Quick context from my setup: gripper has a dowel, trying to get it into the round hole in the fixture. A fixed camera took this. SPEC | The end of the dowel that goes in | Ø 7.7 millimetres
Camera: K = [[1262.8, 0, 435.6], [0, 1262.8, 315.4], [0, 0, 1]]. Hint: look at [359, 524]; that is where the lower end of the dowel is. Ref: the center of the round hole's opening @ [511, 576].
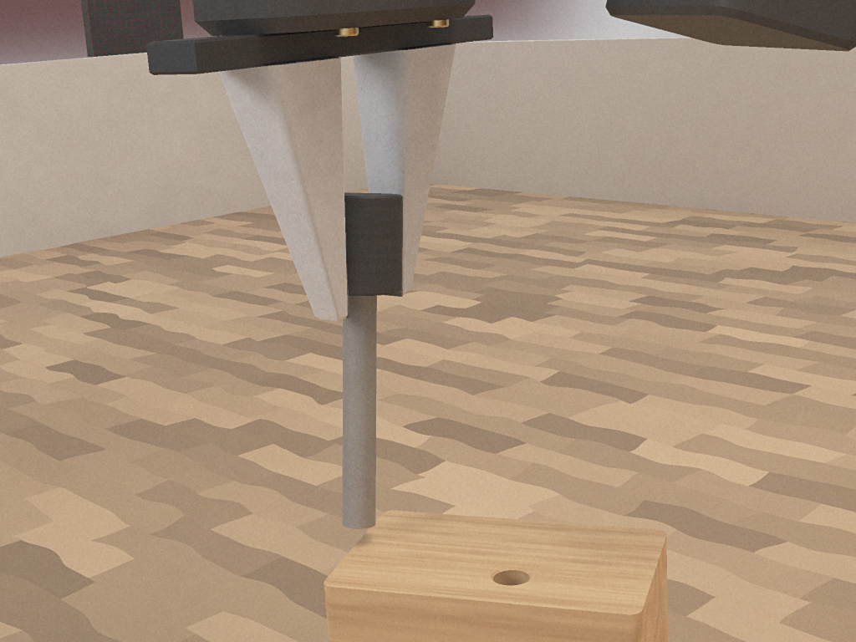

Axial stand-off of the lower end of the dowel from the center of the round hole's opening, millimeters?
4 mm
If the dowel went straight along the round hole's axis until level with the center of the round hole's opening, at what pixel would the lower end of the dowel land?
[360, 541]
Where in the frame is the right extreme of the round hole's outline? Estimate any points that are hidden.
[529, 575]
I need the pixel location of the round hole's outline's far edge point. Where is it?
[509, 568]
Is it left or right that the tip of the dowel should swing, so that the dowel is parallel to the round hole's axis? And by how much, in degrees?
4° right
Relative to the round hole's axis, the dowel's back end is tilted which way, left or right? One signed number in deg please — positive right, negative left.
+4
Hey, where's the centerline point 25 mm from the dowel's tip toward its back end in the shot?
[359, 417]
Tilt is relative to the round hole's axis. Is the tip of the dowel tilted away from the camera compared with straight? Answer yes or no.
no
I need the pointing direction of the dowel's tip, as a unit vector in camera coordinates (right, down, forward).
[-0.01, 0.99, 0.13]
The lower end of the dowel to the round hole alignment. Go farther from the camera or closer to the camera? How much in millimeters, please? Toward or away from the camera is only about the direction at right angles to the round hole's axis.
23 mm closer
